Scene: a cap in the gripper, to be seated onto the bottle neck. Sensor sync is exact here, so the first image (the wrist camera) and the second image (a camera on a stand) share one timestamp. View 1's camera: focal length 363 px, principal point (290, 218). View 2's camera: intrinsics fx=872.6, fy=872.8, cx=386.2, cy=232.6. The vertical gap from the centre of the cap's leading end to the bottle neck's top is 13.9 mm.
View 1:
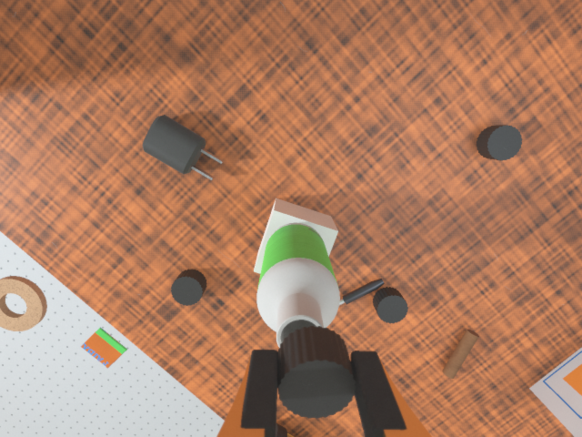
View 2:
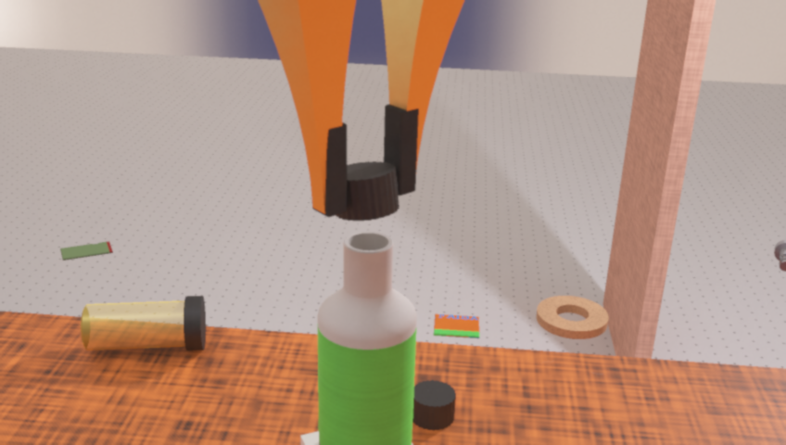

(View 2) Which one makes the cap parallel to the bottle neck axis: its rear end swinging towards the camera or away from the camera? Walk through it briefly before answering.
If it were straight, the cap would be seen about 66° from end-on
It's seen about 72° from end-on
Its rear end leans 72 - 66 = 6° away from the camera, so its leading end points towards the camera
Answer: Towards
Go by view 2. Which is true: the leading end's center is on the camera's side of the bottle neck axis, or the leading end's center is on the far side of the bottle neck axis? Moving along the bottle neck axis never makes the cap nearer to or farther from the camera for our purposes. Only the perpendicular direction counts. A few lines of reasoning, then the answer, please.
View 2: leading end at (367, 210), bottle neck at (368, 241)
View 1: leading end at (312, 354), bottle neck at (300, 337)
Let g be the gap along the axis, d the offset away from view 2's camera, and s the offset to the right in view 2
s ≈ -0.6 mm
In view 2 it looks 10.7 mm out along the axis: 0.9 g + 0.43 d = 10.7
In view 1 it looks 3.4 mm across the axis (right is positive): -0.69 d - 0.72 s = 3.4
Solving: g = 13.9 mm, d = -4.3 mm
Answer: Camera's side
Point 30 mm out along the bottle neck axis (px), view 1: (304, 398)
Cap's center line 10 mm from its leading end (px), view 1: (315, 378)
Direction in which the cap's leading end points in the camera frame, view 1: [-0.04, -0.38, 0.92]
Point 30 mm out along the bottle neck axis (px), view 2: (369, 161)
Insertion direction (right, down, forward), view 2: [-0.02, 0.91, 0.42]
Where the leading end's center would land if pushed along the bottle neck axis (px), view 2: (366, 246)
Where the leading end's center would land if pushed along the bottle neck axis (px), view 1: (309, 330)
